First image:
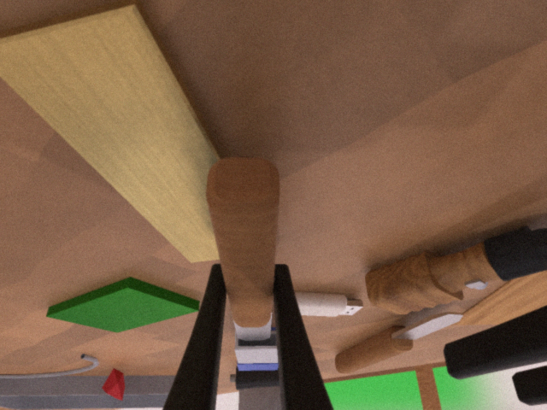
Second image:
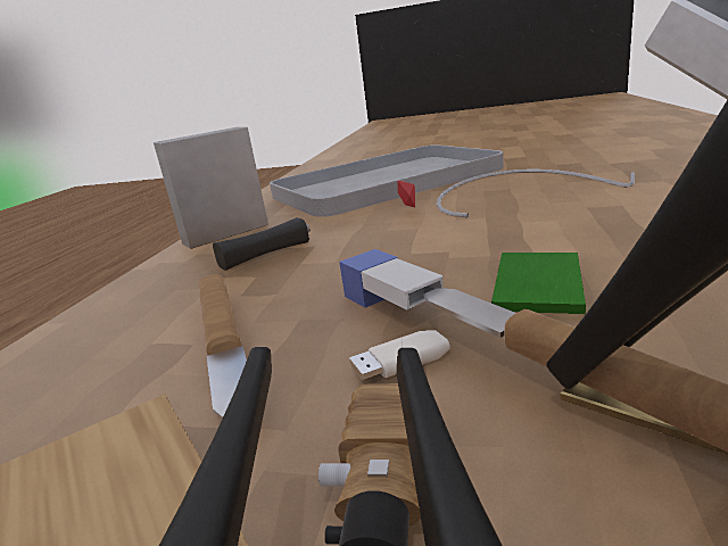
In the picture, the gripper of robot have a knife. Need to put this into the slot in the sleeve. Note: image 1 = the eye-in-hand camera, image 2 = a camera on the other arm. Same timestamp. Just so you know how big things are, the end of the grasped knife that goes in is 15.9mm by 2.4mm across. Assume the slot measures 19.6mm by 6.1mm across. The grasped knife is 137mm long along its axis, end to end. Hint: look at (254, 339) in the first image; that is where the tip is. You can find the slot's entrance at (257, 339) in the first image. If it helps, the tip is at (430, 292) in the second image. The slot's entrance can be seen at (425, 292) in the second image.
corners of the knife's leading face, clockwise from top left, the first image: (245, 338), (262, 338), (262, 340), (245, 340)
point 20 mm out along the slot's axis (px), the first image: (257, 329)
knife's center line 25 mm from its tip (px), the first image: (253, 326)
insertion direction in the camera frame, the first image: [-0.03, 0.54, 0.84]
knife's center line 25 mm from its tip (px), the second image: (469, 308)
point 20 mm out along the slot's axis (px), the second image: (455, 305)
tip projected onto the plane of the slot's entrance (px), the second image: (428, 291)
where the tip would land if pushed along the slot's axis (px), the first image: (254, 340)
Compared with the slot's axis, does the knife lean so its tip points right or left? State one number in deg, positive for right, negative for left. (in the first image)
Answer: 0
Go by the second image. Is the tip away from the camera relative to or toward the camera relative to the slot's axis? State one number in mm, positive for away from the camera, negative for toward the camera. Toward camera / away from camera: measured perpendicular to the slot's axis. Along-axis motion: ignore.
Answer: 1.3
